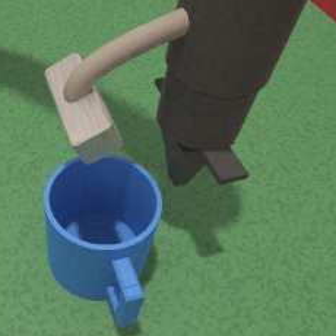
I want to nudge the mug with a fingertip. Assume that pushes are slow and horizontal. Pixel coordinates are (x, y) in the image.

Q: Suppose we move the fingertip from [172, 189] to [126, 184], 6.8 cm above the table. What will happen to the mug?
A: It slides, and turns counterclockwise by about 15° (seen from above).
